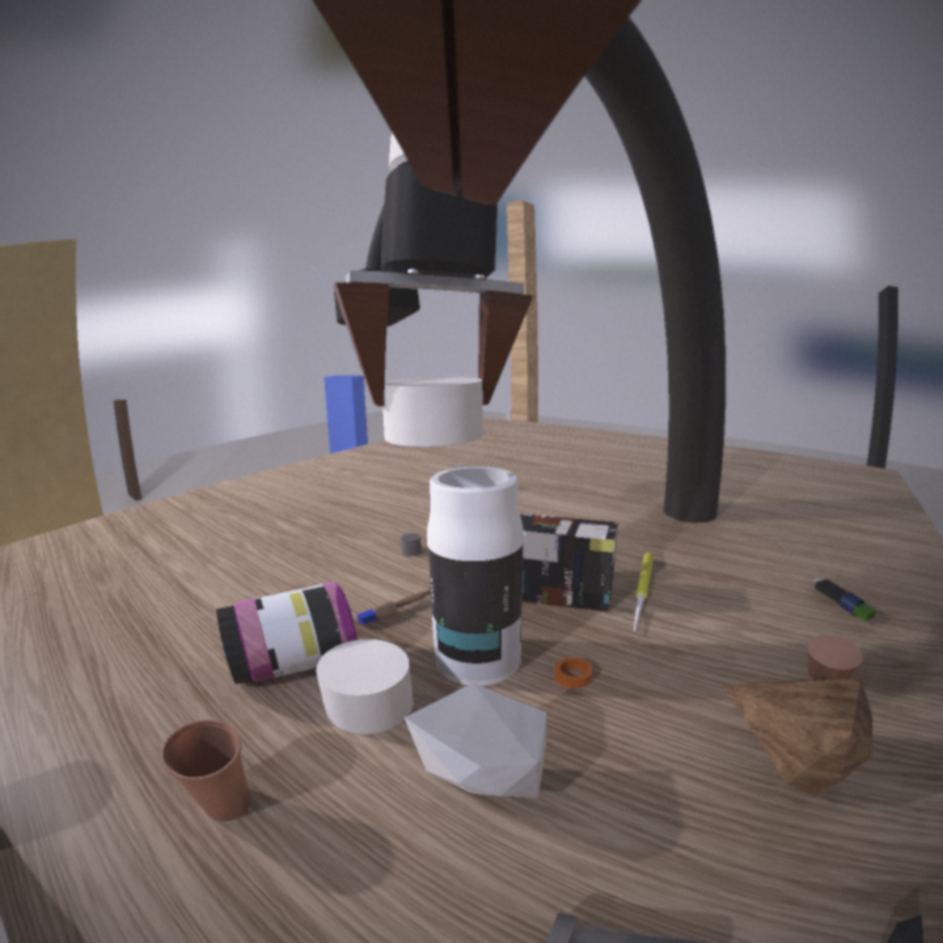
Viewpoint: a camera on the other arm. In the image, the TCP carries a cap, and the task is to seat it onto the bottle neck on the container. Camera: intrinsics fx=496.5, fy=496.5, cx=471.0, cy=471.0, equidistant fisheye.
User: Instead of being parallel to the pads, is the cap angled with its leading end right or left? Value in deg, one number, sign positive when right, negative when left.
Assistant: 4
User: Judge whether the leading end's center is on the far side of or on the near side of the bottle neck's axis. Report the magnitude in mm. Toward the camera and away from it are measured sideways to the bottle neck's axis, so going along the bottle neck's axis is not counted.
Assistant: Hard to tell from this view: probably between 8 mm to the near side and 3 mm to the far side. A closer look or another angle would help.
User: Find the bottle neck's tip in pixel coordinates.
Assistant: (473, 477)
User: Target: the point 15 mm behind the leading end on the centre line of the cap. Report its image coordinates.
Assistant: (432, 408)
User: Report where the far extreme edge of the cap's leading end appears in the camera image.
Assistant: (435, 427)
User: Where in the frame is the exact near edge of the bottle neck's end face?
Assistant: (476, 489)
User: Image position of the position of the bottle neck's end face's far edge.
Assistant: (472, 466)
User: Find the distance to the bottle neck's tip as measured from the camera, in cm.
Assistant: 27.9 cm
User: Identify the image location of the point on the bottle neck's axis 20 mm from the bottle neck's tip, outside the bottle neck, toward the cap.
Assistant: (473, 442)
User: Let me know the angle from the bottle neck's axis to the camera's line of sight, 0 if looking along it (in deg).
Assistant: 74
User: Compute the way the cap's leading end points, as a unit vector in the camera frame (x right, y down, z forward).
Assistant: [0.02, 0.96, 0.27]
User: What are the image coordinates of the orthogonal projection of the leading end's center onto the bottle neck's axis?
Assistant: (472, 432)
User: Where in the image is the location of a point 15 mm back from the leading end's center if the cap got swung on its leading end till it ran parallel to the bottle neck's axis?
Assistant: (432, 408)
